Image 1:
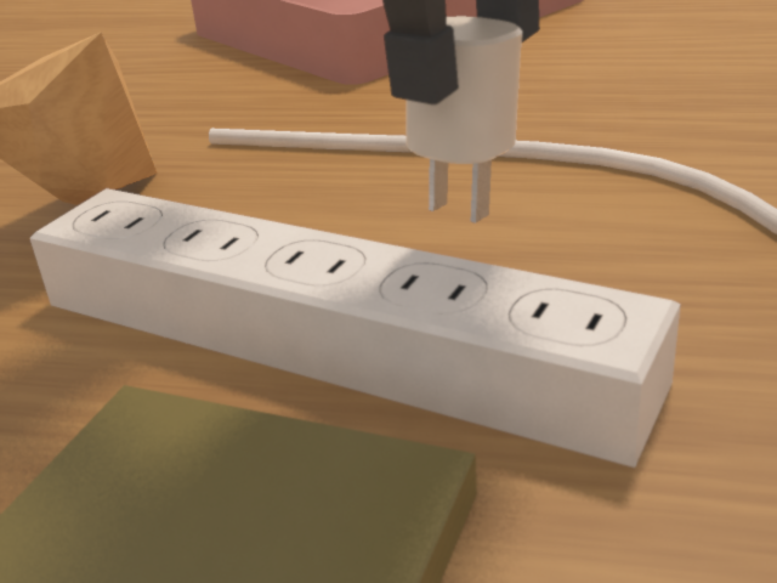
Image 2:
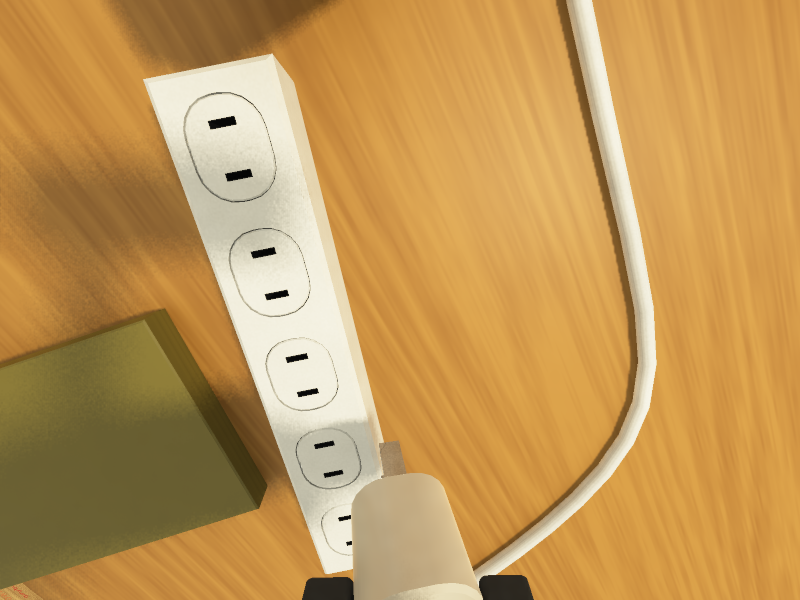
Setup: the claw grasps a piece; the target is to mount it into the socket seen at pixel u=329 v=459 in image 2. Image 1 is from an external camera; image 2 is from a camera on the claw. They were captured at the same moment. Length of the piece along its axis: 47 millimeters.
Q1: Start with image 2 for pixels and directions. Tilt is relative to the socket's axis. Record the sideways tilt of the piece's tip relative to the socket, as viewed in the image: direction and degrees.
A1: Left, 6°

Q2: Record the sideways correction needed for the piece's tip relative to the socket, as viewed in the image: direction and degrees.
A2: Right, 6°

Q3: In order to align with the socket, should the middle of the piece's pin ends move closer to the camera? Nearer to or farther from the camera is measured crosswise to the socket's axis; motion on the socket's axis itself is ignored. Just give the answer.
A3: no

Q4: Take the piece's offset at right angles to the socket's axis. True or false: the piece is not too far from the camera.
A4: True

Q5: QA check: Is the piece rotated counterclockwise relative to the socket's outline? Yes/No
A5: No

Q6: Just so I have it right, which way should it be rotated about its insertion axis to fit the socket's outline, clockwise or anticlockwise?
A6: Anticlockwise

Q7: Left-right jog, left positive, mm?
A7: 20.2 mm

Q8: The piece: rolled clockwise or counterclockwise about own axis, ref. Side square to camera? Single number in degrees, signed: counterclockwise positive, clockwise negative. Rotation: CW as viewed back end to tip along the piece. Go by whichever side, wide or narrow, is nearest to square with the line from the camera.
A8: -6

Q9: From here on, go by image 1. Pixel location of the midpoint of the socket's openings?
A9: (433, 287)

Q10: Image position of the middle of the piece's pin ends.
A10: (458, 213)

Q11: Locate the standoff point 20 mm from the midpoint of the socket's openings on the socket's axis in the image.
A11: (428, 213)

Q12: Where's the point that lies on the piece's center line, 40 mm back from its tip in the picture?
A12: (463, 56)

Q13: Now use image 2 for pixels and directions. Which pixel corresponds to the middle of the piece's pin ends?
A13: (389, 459)

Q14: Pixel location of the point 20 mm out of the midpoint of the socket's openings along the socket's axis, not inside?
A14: (319, 510)

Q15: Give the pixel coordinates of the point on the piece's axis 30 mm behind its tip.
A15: (407, 551)

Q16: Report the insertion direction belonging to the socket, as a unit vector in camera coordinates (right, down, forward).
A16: [-0.06, -0.30, 0.95]

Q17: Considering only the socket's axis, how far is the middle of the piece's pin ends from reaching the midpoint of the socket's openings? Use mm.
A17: 8.7 mm

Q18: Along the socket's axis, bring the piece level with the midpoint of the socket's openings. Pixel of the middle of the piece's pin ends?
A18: (388, 440)

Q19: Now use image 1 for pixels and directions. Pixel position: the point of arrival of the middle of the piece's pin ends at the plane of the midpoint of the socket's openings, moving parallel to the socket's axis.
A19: (459, 243)
